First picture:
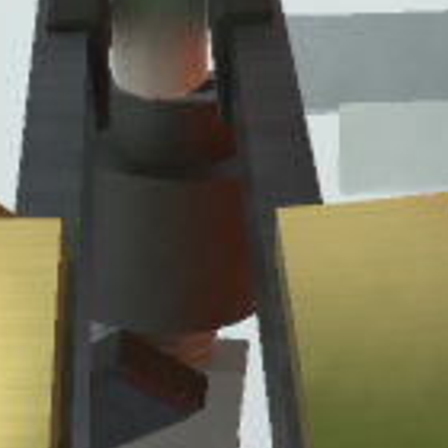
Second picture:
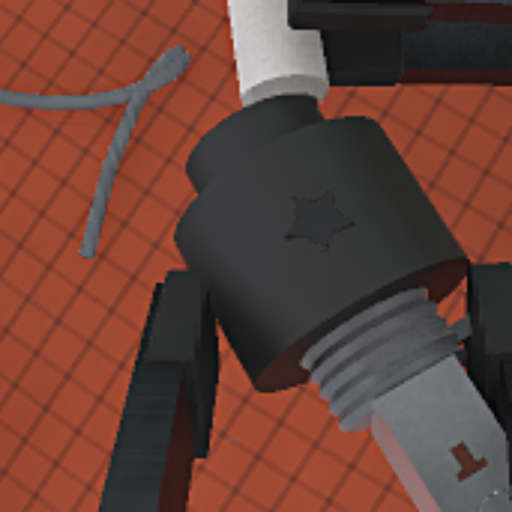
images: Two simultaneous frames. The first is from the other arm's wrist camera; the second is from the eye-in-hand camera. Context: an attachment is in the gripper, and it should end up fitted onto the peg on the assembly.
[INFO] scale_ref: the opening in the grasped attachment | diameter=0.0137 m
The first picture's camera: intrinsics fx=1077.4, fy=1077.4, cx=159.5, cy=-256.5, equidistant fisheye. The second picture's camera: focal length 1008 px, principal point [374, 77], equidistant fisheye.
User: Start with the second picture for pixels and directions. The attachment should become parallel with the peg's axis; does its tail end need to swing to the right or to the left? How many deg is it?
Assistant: left, 20 degrees

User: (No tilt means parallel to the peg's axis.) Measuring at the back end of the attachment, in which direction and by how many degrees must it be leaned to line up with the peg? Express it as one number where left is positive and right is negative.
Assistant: +20°

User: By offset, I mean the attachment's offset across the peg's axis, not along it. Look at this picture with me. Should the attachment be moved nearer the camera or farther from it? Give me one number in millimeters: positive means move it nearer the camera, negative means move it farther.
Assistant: +0.9 mm

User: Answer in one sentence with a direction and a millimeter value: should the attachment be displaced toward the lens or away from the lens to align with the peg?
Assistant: It should be displaced 0.9 mm toward the lens.

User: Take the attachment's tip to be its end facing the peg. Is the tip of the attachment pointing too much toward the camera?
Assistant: No

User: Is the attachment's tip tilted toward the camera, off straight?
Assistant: No.
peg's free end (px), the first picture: [160, 83]
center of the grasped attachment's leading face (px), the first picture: [172, 81]
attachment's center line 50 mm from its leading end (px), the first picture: [148, 375]
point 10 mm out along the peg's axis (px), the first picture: [161, 139]
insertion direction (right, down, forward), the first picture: [-0.02, -0.96, -0.28]
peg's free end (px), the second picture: [287, 107]
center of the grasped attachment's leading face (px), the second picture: [250, 139]
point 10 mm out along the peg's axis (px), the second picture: [298, 169]
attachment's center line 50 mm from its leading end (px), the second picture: [430, 433]
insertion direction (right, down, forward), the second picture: [-0.18, -0.89, 0.42]
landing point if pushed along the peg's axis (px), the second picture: [247, 115]
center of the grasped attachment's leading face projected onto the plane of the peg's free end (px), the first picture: [171, 60]
